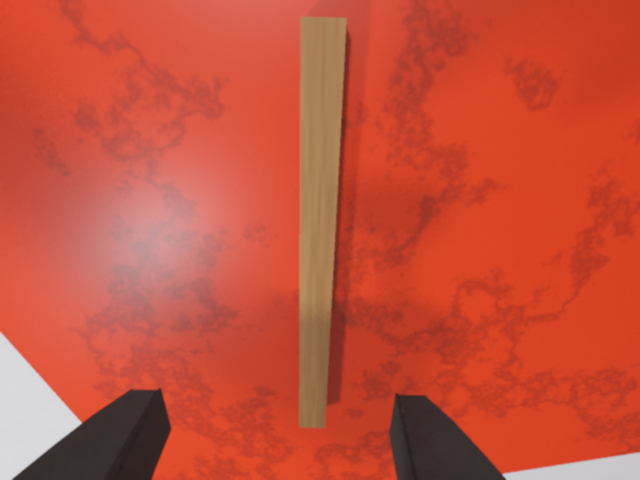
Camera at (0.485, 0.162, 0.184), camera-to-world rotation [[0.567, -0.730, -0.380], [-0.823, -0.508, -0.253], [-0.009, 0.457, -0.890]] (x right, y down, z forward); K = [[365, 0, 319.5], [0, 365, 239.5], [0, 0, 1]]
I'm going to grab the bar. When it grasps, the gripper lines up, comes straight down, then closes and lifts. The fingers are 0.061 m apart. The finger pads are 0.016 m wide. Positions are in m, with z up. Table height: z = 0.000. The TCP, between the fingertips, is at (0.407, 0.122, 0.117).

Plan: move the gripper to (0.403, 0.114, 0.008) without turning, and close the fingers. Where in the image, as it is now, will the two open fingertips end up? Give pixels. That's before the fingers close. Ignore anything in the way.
(253, 245) and (365, 248)

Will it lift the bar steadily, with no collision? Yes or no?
Yes

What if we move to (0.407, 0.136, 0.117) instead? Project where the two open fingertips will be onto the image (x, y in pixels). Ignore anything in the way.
(116, 387) and (349, 392)

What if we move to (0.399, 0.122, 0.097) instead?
(181, 368) and (366, 372)

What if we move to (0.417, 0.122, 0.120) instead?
(177, 399) and (418, 404)

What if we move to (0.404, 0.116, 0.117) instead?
(183, 423) and (402, 428)
